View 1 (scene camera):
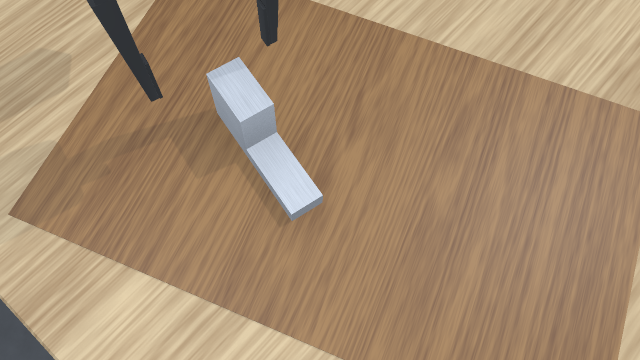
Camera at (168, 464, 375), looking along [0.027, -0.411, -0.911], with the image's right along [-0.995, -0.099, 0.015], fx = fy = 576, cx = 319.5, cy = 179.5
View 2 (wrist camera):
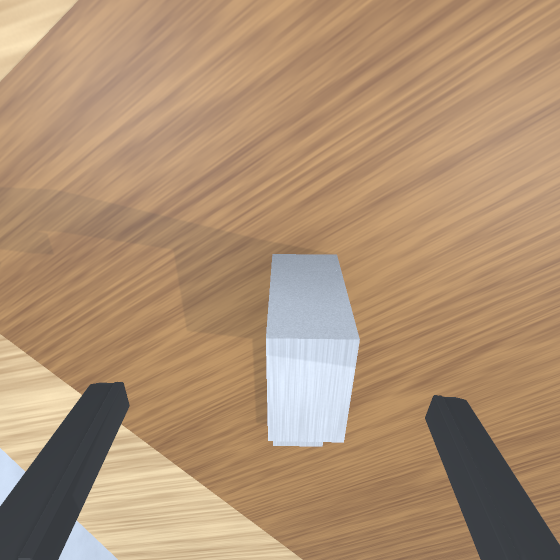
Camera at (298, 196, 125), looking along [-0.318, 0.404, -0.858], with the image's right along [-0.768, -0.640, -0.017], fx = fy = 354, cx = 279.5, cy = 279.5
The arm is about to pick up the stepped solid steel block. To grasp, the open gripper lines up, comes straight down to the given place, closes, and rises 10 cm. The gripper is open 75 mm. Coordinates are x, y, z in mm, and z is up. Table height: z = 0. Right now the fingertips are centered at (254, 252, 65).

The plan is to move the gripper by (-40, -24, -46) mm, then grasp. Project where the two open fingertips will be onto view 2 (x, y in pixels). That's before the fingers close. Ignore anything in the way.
(305, 310) and (507, 319)

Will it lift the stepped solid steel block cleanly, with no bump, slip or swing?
No
